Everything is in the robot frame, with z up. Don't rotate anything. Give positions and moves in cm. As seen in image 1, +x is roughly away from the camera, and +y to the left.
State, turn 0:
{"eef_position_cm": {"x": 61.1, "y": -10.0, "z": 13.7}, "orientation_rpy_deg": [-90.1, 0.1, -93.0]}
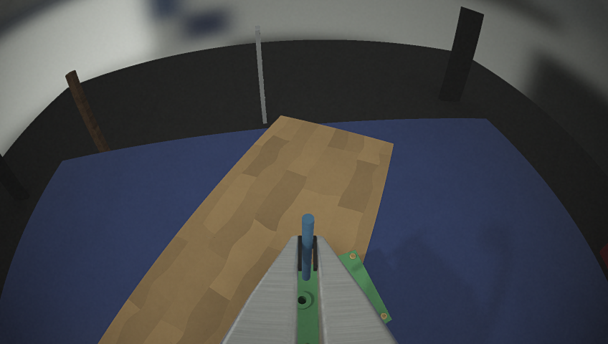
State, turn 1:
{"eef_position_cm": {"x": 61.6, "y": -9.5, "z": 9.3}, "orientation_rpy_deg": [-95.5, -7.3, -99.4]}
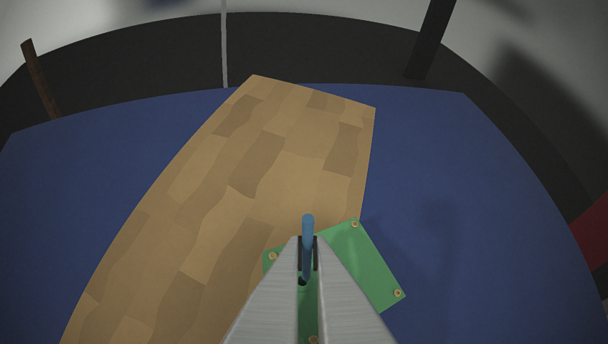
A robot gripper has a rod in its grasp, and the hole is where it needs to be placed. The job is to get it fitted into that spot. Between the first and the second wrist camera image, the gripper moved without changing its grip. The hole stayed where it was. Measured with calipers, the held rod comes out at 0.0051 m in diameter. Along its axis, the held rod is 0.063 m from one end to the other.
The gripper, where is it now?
{"x": 61.6, "y": -9.5, "z": 9.3}
